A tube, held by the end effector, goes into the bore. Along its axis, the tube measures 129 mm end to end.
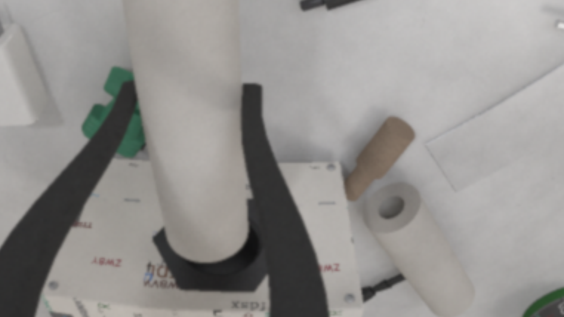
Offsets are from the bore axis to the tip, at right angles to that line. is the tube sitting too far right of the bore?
no
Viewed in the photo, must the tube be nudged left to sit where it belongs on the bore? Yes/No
No
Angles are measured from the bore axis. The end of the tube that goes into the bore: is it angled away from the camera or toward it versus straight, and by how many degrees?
Away from the camera, 3°
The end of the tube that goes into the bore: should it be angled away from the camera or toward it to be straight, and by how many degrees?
Toward the camera, 3°
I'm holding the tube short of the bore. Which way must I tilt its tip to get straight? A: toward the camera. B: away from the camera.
A
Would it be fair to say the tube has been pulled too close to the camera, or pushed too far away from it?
pulled
